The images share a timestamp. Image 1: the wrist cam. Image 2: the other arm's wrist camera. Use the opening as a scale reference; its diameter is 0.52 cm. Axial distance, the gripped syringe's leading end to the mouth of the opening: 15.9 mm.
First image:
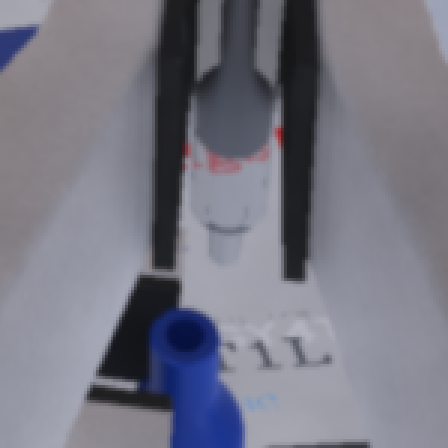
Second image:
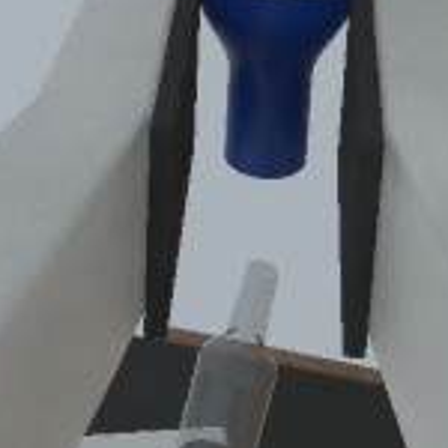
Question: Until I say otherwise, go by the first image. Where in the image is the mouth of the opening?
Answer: [185, 335]
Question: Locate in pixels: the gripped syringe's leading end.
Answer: [224, 252]
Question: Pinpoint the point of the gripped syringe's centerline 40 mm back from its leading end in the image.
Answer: [237, 57]
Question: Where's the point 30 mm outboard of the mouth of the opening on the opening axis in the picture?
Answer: [188, 173]
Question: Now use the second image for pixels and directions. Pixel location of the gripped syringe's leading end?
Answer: [262, 269]
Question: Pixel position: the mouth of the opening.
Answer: [264, 161]
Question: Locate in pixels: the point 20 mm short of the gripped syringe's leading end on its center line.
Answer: [224, 414]
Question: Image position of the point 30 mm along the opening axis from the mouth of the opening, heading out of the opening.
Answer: [250, 400]
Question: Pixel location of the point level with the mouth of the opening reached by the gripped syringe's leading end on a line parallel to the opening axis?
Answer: [270, 142]
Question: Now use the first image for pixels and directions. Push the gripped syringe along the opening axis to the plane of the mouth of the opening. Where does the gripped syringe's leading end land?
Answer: [220, 334]
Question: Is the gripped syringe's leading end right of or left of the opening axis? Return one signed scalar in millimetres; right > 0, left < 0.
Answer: +4.5
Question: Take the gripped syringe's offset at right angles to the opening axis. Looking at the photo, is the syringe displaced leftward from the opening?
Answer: No
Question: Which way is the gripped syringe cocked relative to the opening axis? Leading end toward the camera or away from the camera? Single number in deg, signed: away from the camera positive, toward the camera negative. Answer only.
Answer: +10
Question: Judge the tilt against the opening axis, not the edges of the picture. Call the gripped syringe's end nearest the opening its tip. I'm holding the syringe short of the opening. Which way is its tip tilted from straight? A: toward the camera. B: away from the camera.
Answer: B
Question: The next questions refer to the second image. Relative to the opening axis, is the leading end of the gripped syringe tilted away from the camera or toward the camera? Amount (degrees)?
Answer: Toward, 1°
